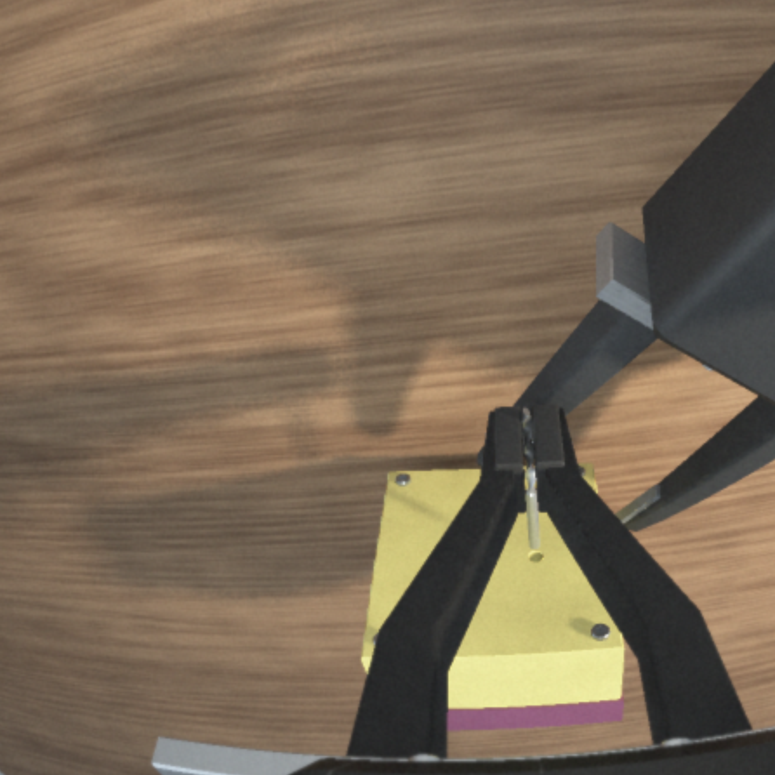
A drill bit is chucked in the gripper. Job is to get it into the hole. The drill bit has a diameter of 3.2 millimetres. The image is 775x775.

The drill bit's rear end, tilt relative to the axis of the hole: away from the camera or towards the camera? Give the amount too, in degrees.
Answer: 0.0 degrees
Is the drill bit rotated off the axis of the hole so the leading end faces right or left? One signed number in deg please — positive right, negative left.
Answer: 0.0
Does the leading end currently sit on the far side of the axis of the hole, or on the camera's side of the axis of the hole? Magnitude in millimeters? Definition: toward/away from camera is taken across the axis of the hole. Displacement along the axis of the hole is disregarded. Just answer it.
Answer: 2 mm to the camera's side
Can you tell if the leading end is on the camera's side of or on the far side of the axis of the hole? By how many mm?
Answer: 2 mm to the camera's side
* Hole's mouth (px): (535, 556)
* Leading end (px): (534, 546)
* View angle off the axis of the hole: 41.1 degrees
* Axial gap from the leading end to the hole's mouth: 7 mm
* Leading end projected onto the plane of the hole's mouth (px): (535, 562)
